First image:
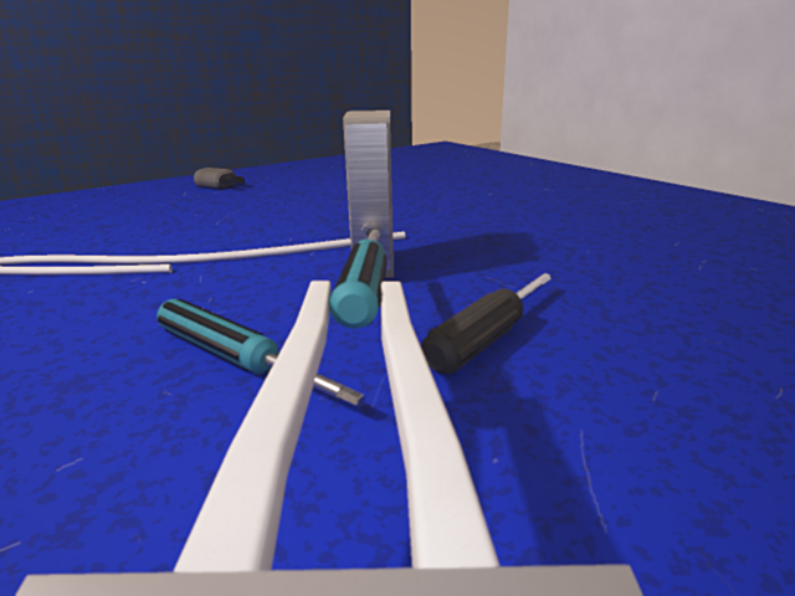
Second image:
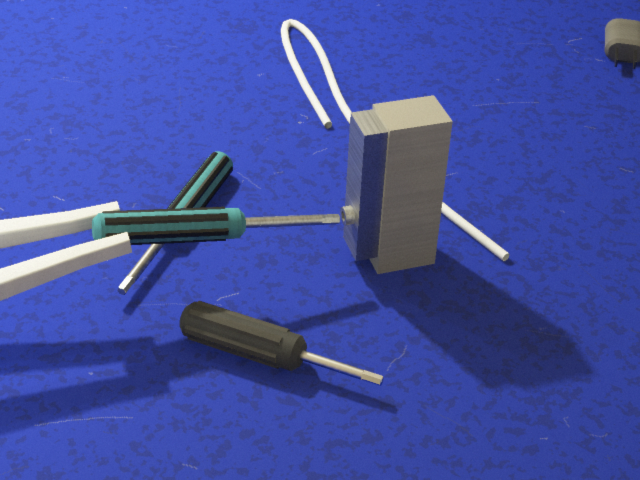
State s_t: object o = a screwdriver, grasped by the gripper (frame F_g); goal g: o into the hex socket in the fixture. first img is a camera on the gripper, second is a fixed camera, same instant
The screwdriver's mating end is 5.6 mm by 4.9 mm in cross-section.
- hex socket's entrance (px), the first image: (370, 233)
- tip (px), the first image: (374, 233)
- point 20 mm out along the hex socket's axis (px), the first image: (369, 244)
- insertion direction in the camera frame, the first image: [-0.02, -0.43, 0.90]
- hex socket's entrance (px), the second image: (343, 216)
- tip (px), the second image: (338, 218)
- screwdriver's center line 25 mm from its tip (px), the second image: (294, 220)
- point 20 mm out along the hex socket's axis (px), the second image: (307, 222)
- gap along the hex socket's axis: 3.4 mm
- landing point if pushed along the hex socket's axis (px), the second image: (344, 217)
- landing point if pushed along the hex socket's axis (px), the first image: (375, 231)
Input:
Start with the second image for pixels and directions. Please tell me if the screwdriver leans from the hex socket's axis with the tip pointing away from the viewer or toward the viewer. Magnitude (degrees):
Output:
4° away
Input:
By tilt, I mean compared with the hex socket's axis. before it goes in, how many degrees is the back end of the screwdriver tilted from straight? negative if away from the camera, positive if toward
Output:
+4°
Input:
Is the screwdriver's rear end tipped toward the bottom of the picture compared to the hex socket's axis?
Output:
no
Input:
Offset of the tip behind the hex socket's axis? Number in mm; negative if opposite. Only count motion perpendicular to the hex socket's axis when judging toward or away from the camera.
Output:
-2.3
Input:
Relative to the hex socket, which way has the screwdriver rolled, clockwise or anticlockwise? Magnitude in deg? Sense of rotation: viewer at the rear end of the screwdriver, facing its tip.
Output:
Hard to tell from this view: somewhere between 21° clockwise and 9° anticlockwise. I'd look again from closer, or from another side.
